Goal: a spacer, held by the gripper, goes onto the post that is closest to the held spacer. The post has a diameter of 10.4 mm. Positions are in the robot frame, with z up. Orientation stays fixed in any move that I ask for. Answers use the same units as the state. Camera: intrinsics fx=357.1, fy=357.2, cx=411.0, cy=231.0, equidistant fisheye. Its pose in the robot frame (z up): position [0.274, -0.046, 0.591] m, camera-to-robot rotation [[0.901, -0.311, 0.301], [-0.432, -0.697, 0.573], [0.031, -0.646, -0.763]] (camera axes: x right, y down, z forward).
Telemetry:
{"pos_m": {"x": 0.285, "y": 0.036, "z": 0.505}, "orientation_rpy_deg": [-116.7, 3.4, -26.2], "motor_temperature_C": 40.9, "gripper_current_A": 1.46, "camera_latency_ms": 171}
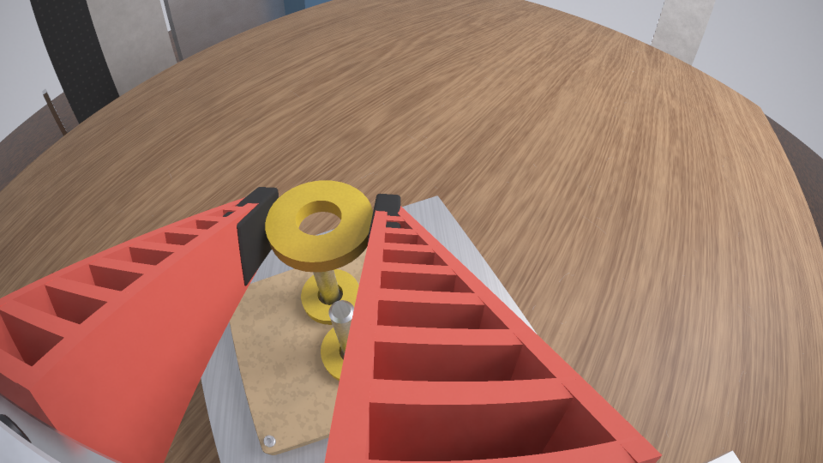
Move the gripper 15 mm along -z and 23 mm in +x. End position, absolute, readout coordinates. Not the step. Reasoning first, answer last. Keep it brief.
Now at {"x": 0.285, "y": 0.036, "z": 0.505}
Move by {"x": 0.023, "y": 0.000, "z": -0.015}
x: 0.285 + 0.023 = 0.308
y: 0.036 + 0.000 = 0.036
z: 0.505 - 0.015 = 0.490
=> {"x": 0.308, "y": 0.036, "z": 0.490}

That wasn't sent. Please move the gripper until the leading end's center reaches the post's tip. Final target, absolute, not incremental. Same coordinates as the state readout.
{"x": 0.284, "y": 0.030, "z": 0.464}
